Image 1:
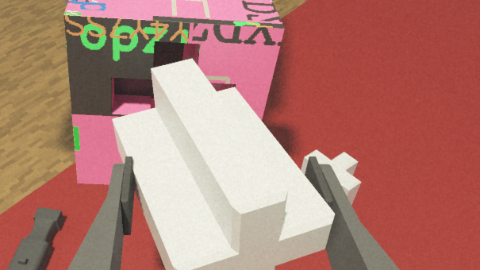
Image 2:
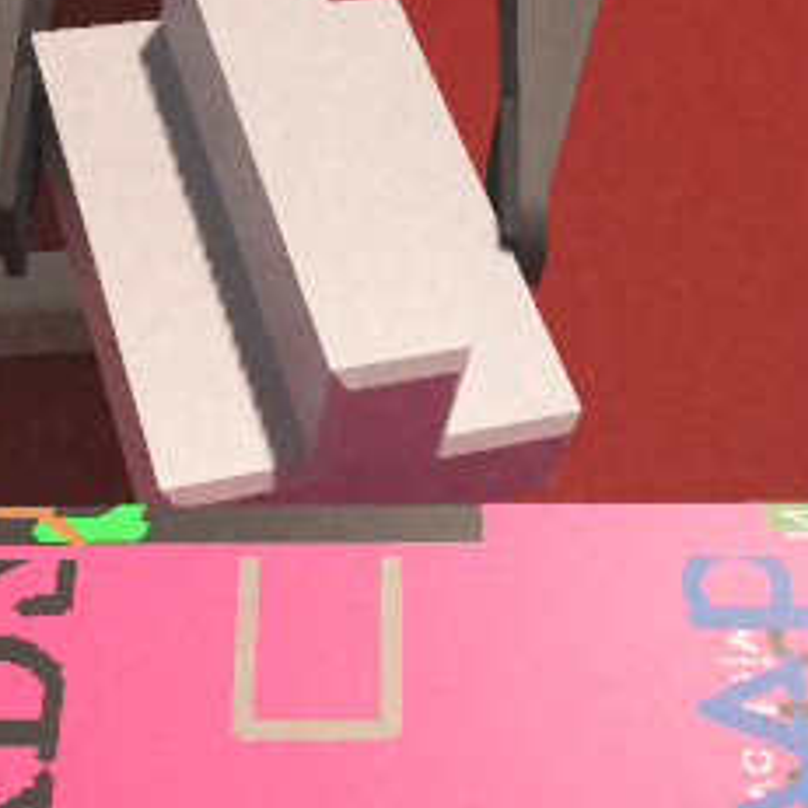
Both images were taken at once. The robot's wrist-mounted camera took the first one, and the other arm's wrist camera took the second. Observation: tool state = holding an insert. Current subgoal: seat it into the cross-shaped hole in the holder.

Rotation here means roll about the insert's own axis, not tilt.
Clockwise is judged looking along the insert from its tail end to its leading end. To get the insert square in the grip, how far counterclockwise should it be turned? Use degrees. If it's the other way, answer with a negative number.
-4
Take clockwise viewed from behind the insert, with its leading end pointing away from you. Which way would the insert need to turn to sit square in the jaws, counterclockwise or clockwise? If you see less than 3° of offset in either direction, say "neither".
Clockwise
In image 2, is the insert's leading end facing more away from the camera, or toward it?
Toward
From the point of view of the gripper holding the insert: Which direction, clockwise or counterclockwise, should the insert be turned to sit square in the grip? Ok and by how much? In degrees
Clockwise, 4°
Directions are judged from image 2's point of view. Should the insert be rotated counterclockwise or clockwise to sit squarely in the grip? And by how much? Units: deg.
Counterclockwise, 4°
